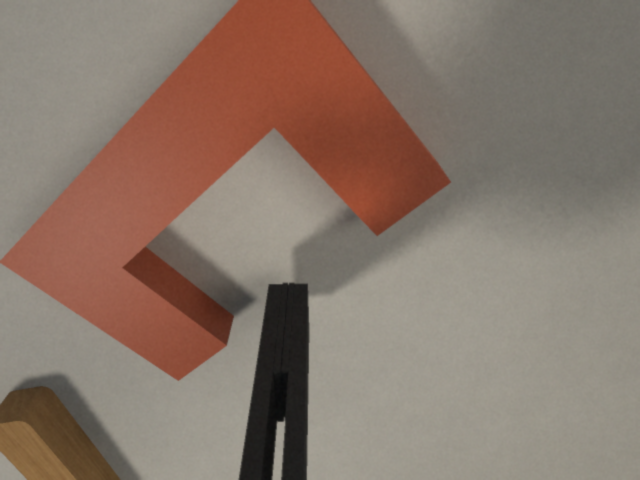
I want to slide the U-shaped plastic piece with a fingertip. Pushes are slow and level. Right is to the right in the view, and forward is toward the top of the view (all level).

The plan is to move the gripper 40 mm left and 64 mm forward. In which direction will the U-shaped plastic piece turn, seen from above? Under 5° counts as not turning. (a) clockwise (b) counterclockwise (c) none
c

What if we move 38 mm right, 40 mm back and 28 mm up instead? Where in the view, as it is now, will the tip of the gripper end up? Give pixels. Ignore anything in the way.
(408, 456)
